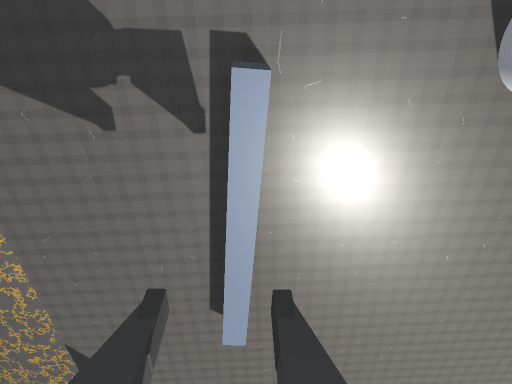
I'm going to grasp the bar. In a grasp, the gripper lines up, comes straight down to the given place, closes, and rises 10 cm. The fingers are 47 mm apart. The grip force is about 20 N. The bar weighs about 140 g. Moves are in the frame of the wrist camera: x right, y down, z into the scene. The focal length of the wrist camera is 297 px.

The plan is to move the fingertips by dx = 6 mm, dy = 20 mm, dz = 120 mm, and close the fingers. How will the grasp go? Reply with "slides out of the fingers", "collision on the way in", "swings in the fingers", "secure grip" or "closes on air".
secure grip

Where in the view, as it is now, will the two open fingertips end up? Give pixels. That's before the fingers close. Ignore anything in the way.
(216, 272) and (271, 273)

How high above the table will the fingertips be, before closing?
12 mm

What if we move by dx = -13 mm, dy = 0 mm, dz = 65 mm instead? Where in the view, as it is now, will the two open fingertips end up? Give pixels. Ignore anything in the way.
(178, 264) and (247, 265)

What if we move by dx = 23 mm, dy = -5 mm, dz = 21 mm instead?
(223, 276) and (312, 276)

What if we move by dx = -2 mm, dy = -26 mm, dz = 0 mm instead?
(163, 242) and (267, 244)

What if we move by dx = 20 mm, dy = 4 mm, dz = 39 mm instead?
(222, 283) and (302, 283)
